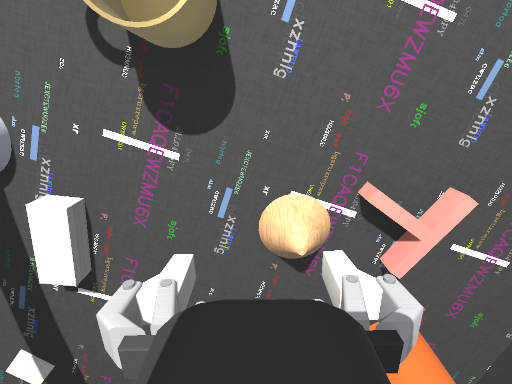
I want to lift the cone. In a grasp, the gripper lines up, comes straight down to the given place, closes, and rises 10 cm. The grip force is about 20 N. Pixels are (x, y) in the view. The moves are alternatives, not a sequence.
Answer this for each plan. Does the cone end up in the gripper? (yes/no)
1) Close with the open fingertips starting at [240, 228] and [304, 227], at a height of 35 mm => no
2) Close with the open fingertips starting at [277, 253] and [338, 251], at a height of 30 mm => no
